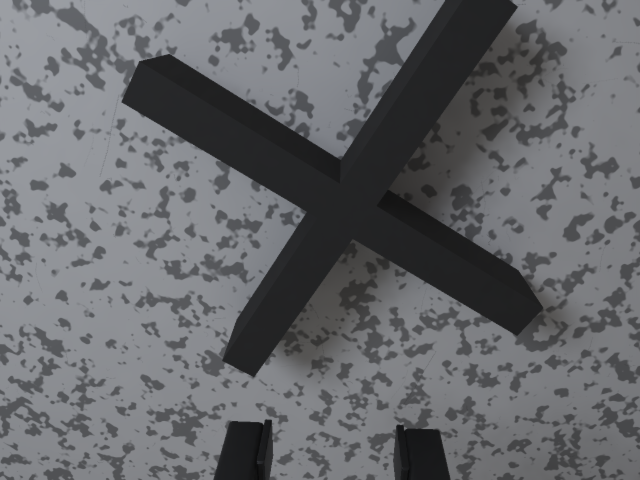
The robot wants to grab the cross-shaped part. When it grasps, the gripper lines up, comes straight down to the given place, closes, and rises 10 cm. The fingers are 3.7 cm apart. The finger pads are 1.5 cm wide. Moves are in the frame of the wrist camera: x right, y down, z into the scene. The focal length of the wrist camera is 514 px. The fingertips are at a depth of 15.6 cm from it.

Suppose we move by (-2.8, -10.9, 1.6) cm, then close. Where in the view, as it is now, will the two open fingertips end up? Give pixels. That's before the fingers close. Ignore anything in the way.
(194, 95) and (304, 97)

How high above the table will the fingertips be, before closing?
1.6 cm

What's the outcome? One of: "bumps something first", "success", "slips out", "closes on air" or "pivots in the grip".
bumps something first

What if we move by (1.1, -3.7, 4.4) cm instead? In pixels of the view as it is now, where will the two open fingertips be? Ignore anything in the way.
(312, 298) and (407, 301)

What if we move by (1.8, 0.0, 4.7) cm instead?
(329, 392) and (423, 395)

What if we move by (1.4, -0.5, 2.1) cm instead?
(319, 399) and (426, 404)

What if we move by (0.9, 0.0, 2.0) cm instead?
(305, 414) and (413, 418)

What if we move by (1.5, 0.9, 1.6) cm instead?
(321, 444) and (432, 449)

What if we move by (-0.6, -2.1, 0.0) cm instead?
(252, 366) and (373, 371)
